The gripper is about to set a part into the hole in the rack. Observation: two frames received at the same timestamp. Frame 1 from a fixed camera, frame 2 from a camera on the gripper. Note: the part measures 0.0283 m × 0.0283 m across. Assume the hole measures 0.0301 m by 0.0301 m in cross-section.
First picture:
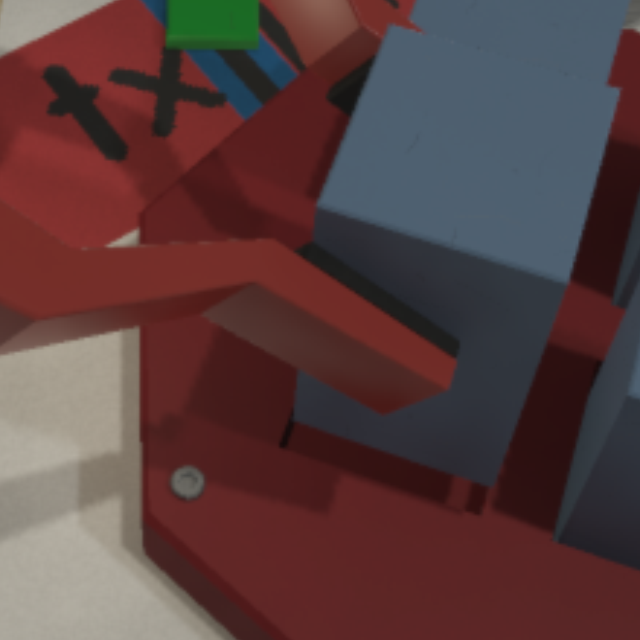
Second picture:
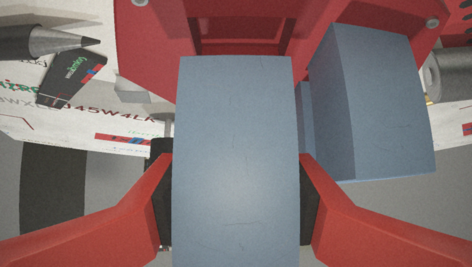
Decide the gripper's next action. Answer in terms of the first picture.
Shift the part 1 mm left and 2 mm away from the camera. Then push it straight in.

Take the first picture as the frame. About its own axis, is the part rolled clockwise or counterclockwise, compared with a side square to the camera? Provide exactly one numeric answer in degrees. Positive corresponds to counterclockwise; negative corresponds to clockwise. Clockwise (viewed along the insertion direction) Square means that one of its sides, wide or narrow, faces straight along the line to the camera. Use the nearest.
-4

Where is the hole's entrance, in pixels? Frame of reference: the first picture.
(408,391)

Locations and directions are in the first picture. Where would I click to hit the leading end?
(419,367)

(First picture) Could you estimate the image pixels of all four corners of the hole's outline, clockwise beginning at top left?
(341,278), (531,338), (481,516), (278,446)

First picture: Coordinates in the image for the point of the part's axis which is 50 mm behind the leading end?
(468,162)

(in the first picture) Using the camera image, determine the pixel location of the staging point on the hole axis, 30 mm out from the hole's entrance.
(432,286)

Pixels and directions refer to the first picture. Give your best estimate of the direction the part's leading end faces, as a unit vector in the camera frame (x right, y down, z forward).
[-0.02, 0.60, 0.80]

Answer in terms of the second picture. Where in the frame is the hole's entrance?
(241,46)

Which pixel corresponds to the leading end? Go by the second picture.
(235,78)

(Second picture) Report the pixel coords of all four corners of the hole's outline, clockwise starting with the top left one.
(186,17), (297,18), (279,69), (200,68)

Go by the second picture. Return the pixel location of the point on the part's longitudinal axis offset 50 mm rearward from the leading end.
(235,249)

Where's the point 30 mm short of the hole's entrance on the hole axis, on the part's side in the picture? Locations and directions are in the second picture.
(242,137)

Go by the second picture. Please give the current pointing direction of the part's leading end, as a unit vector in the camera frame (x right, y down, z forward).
[0.00, -0.97, 0.23]

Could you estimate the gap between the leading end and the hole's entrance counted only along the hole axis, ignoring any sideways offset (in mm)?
11 mm

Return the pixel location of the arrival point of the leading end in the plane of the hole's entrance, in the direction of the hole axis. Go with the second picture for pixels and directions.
(235,48)

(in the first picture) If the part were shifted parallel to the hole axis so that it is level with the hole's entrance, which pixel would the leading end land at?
(411,403)

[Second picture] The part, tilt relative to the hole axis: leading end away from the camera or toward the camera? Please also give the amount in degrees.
0°
